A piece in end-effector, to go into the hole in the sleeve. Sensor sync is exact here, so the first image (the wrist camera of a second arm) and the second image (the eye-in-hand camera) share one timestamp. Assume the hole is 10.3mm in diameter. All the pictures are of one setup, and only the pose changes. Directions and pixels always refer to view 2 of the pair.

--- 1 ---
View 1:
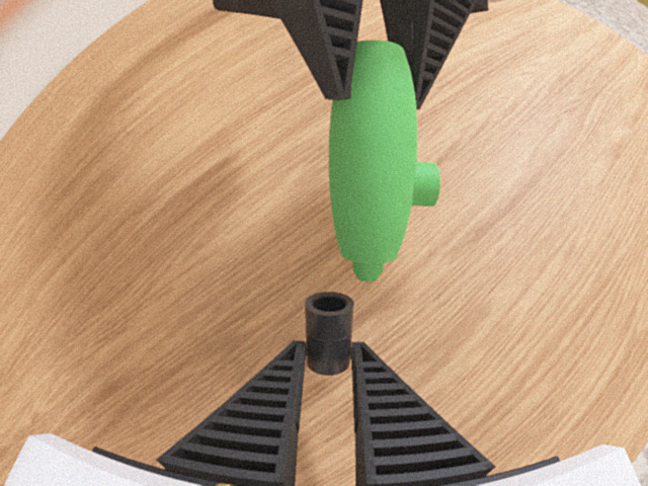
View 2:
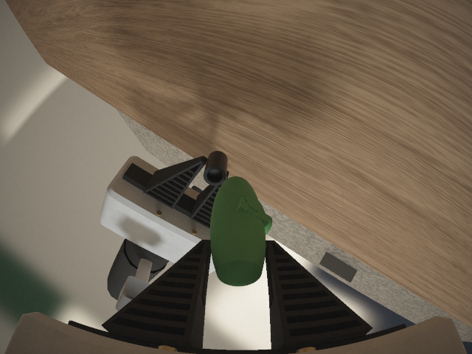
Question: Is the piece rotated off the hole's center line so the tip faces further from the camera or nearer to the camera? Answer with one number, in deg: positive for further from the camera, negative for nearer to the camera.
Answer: 3

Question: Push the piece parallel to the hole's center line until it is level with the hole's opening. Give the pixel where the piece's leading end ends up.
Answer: (235, 178)

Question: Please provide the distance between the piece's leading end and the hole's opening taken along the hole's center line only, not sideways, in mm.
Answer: 5.5 mm

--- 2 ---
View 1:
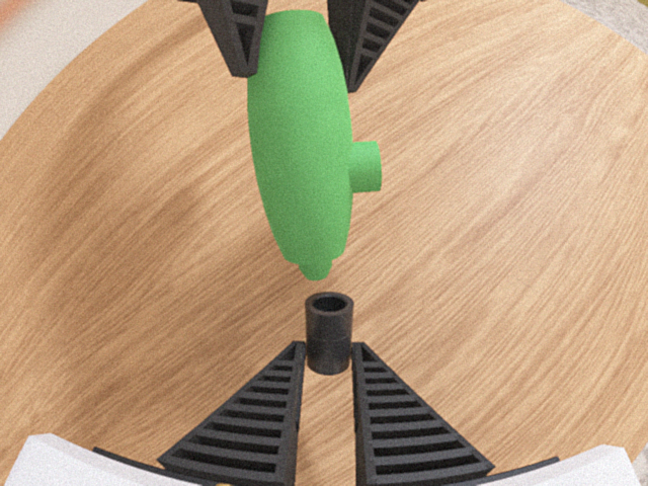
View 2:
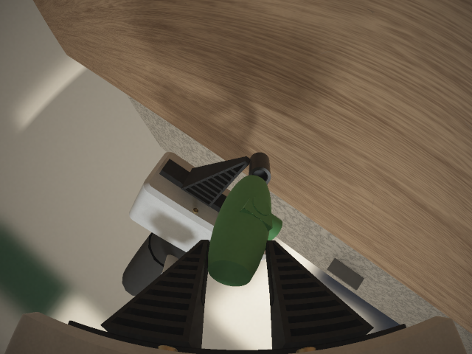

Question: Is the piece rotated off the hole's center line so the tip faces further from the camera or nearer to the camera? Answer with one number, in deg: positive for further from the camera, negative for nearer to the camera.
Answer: 1

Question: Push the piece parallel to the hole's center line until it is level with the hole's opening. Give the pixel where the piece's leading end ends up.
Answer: (255, 173)

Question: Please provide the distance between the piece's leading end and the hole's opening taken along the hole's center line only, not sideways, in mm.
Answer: 9.3 mm
